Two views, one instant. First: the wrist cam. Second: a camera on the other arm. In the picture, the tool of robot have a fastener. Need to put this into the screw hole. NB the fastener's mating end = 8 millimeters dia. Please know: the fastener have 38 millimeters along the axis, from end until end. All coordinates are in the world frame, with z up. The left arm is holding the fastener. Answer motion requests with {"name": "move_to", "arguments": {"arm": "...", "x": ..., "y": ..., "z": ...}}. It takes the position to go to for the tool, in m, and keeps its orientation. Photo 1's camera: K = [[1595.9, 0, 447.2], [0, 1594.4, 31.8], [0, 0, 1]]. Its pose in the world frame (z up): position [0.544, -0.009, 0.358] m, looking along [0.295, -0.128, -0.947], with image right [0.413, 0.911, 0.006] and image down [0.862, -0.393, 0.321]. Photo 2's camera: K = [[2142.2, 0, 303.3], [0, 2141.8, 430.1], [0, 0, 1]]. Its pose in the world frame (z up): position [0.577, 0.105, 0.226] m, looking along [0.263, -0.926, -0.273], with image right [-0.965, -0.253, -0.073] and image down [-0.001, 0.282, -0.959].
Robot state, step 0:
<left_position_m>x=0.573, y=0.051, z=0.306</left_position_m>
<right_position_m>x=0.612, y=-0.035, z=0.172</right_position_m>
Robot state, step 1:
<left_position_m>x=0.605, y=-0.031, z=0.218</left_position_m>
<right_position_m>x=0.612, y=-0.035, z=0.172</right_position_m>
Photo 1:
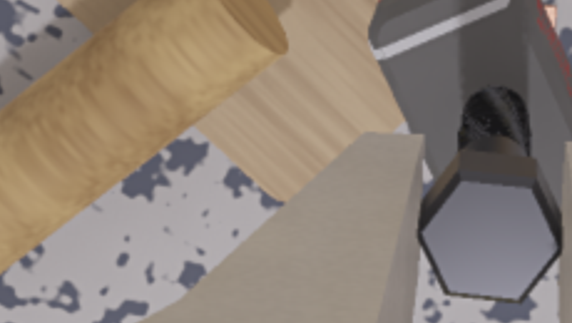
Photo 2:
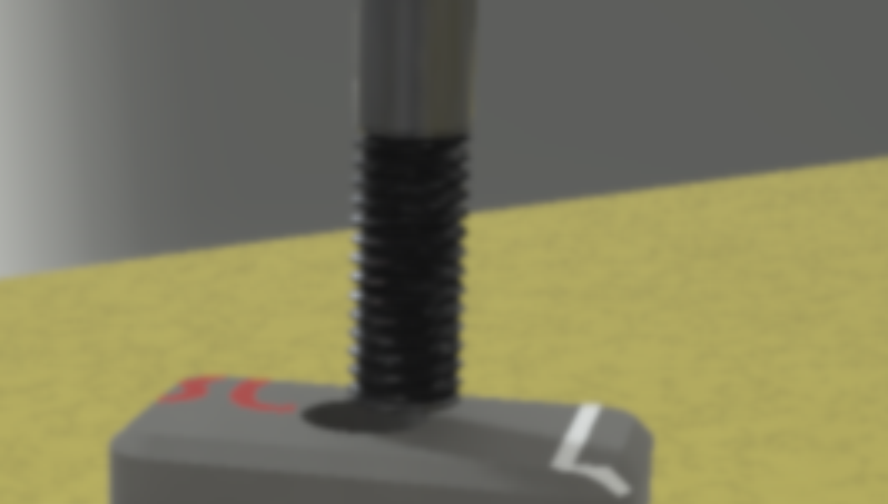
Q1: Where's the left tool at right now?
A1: x=0.605, y=-0.031, z=0.218

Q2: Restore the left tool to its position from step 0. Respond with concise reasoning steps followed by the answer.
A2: Now at x=0.605, y=-0.031, z=0.218
Move by x=-0.032, y=0.082, z=0.088
x: 0.605 - 0.032 = 0.573
y: -0.031 + 0.082 = 0.051
z: 0.218 + 0.088 = 0.306
Answer: {"name": "move_to", "arguments": {"arm": "left", "x": 0.573, "y": 0.051, "z": 0.306}}

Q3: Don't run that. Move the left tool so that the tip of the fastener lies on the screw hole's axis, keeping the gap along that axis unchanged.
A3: {"name": "move_to", "arguments": {"arm": "left", "x": 0.608, "y": -0.032, "z": 0.218}}
